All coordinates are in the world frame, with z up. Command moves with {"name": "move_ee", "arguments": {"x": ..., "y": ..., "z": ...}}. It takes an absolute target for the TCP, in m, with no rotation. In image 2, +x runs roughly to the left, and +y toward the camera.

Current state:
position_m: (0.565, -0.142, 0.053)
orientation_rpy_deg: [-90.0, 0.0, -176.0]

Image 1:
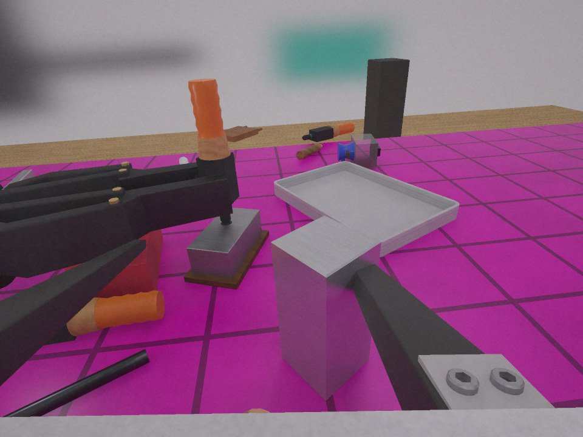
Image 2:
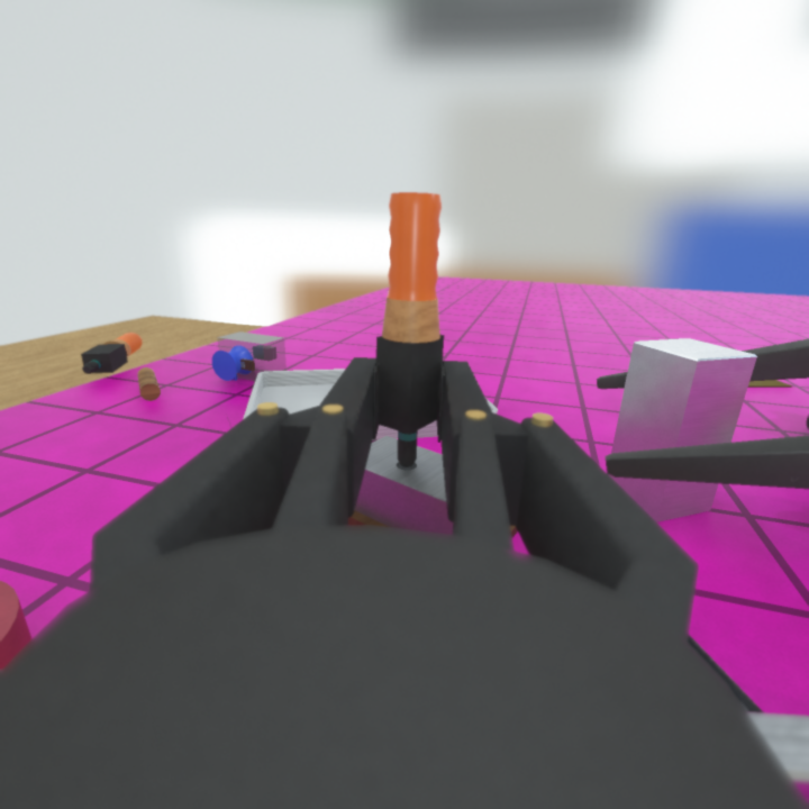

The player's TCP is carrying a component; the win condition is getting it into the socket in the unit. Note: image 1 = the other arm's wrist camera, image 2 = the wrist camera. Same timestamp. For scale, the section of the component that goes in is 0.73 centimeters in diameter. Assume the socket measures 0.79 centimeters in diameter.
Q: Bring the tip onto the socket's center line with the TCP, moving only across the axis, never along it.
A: {"name": "move_ee", "arguments": {"x": 0.565, "y": -0.142, "z": 0.053}}
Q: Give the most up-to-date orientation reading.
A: [-90.0, 0.0, -176.0]
